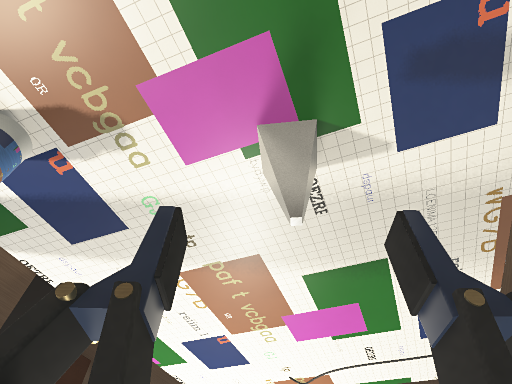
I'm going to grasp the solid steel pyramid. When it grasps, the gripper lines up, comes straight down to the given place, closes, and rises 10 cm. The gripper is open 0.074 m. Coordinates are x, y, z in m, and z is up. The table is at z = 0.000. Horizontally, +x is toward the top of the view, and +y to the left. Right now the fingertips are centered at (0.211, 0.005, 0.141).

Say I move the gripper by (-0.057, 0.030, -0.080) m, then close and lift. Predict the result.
A finger hits the solid steel pyramid on the way in.

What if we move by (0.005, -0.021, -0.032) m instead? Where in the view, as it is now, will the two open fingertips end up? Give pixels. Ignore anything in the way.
(245, 164) and (418, 166)

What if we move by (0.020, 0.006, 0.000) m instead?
(157, 181) and (386, 185)
